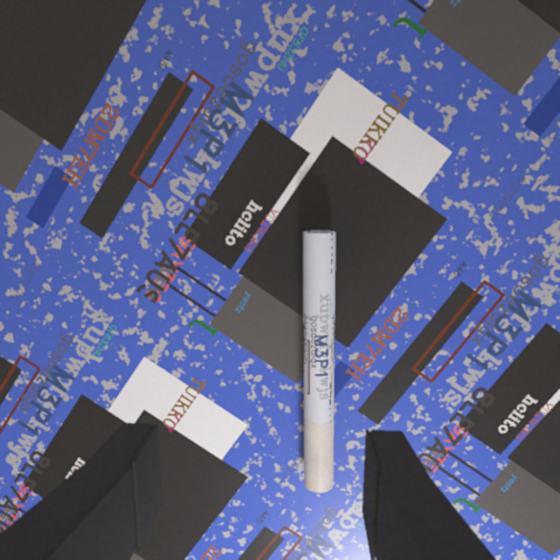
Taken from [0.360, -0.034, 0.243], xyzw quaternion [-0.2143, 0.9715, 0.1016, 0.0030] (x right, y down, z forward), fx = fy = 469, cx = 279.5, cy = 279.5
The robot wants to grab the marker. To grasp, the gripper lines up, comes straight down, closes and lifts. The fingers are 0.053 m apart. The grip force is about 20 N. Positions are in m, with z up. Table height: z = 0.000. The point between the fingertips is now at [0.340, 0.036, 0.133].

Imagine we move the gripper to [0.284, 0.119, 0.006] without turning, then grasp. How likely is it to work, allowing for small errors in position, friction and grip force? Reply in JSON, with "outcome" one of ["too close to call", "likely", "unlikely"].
{"outcome": "too close to call"}

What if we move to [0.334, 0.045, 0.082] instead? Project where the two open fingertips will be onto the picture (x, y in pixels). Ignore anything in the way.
[206, 410] and [349, 414]

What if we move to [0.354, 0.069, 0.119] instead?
[92, 508] and [265, 514]

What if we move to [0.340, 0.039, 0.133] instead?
[156, 472] and [358, 479]

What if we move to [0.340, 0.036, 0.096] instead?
[192, 401] and [349, 405]

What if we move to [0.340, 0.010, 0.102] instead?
[219, 341] and [388, 344]

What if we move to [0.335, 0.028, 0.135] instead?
[186, 453] and [396, 460]

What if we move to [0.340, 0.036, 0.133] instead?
[160, 464] and [363, 471]
